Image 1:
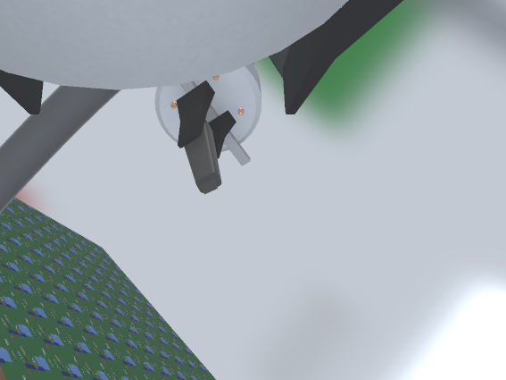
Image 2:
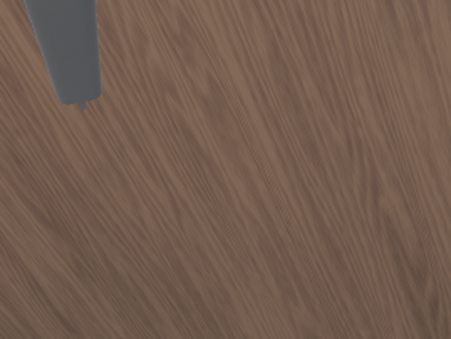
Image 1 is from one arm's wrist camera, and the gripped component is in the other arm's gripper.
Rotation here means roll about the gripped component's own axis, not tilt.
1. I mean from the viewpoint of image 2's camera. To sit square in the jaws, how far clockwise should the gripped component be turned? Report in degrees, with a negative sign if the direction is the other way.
10
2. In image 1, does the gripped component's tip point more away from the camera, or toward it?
toward
